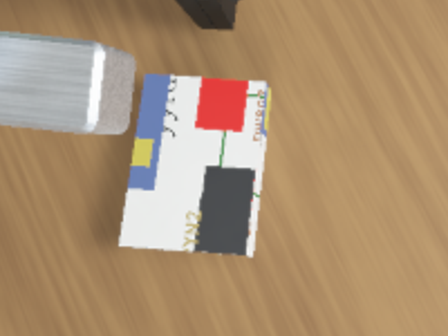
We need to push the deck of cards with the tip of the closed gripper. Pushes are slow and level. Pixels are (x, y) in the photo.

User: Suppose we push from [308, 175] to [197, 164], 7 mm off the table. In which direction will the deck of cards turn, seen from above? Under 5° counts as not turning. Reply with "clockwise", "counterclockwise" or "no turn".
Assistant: no turn

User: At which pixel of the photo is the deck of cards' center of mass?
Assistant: [199, 164]

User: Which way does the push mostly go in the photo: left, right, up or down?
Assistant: left
